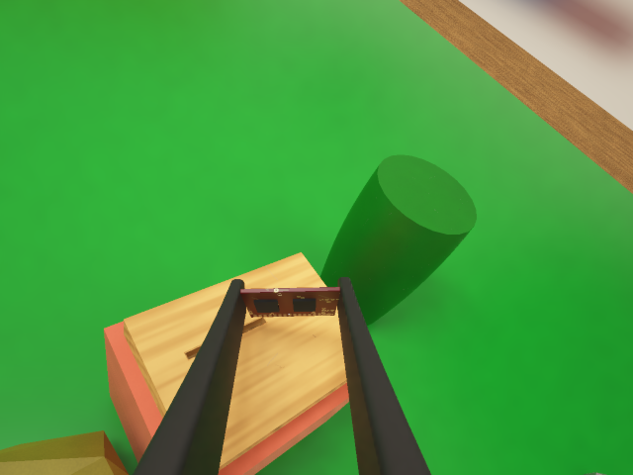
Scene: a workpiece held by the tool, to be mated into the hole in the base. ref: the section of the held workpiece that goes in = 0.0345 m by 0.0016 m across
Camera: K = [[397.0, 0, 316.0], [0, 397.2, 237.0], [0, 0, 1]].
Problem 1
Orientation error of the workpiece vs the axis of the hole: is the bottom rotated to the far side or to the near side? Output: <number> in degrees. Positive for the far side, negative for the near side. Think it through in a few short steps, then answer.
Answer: Bottom at (293, 314)
30 mm back along its center line: (290, 290)
If it were straight, that would be at (317, 273)
The difference has a component of 22.4 px to the near side
At about 2.22 px/mm, that's 22.4 / 2.22 = 10.1 mm
Its back end leans asin(10.1 / 30) = 20° that way, so its bottom points to the far side
So: 20
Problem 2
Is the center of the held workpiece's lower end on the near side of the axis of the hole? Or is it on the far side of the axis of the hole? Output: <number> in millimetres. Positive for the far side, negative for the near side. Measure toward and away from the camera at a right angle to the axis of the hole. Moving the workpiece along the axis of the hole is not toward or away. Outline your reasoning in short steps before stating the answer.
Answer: Bottom at (293, 314), hole at (228, 336)
Gap along the axis ≈ 12.9 mm
Pushed straight in, it lands at (284, 329)
Its miss has a component of 31.0 px to the far side
Scale that way ≈ 2.14 px/mm
Offset = 31.0 / 2.14 = 14.5 mm
So: 14.5
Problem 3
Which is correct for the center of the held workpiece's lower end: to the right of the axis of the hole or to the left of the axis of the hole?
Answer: right
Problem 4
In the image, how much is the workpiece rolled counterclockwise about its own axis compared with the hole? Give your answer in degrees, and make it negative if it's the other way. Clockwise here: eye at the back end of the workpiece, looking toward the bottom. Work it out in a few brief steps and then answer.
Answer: Across its bottom, its midline runs from (251, 315) to (334, 313)
Matched to the hole, that would run from (256, 338) to (327, 292)
So it's rolled about 32° clockwise
So: -32
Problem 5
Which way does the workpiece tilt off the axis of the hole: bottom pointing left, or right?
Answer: right
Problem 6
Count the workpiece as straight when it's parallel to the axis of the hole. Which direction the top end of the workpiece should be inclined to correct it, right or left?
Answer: It should be inclined to the right.
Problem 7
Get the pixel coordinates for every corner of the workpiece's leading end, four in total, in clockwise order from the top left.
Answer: (251, 313), (334, 311), (334, 315), (251, 317)
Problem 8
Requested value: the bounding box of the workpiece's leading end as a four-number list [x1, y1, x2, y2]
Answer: [251, 311, 334, 317]
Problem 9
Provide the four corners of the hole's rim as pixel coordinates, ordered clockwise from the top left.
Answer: (185, 352), (263, 316), (266, 321), (188, 359)
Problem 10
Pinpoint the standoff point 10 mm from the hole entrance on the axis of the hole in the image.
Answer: (233, 324)
